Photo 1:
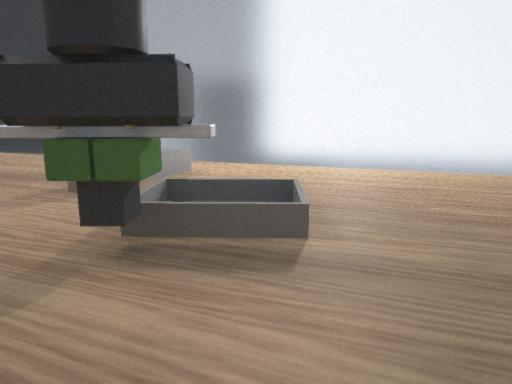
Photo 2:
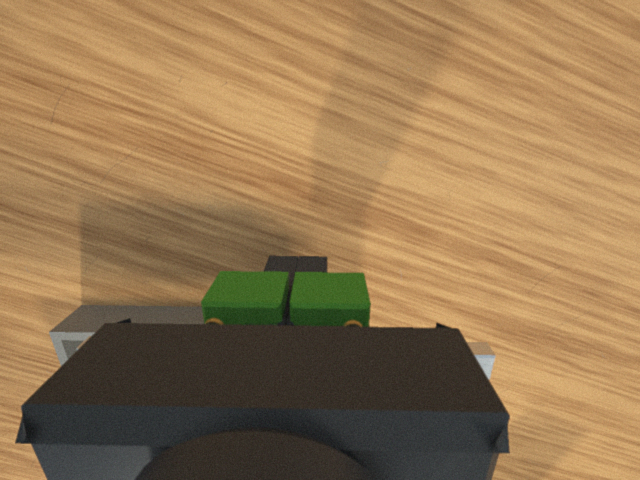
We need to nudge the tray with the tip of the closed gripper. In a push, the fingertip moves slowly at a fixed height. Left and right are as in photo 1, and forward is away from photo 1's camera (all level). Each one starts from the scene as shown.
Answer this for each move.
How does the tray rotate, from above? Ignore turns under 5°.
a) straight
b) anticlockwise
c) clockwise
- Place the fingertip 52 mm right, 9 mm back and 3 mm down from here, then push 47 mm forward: a
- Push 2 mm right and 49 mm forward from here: c
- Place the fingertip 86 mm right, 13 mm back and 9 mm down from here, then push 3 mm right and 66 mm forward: b
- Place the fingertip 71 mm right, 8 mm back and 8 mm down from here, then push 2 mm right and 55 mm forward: b
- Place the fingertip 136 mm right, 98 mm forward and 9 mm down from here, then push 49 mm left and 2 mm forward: b
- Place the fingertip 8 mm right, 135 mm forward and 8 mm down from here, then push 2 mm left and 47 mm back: b
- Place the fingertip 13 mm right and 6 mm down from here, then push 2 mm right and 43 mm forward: c
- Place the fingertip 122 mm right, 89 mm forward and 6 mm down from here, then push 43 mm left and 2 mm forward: b
